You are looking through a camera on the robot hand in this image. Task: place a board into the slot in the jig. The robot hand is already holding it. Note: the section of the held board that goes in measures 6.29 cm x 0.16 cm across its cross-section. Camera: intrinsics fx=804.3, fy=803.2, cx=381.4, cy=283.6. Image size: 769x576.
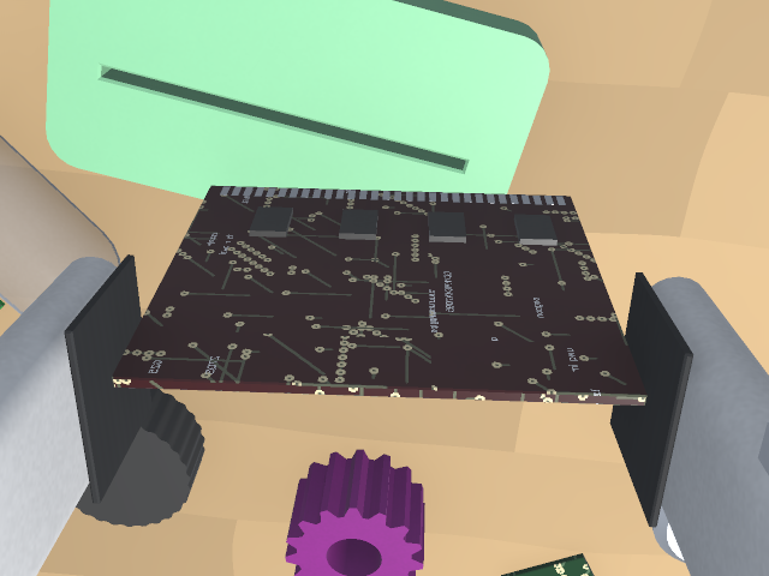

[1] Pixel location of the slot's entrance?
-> (285, 120)

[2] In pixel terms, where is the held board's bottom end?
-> (389, 194)

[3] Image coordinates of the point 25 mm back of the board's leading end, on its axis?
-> (385, 265)

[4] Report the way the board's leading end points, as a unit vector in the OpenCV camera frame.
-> [0.04, -0.52, 0.85]

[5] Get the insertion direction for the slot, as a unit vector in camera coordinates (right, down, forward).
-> [0.06, -0.51, 0.86]

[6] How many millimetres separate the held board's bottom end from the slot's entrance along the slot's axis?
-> 1.0 mm

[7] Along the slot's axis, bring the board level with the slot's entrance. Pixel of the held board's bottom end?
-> (390, 192)

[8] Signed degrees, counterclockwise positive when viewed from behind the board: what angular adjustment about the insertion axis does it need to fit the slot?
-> -13

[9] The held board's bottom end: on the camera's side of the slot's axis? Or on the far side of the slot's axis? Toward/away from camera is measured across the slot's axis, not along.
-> Far side

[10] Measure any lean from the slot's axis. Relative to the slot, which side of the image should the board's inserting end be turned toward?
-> Right

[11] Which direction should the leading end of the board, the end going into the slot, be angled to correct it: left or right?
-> right

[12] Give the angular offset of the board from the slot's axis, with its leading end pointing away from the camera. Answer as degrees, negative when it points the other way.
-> 0

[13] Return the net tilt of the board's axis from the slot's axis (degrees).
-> 2
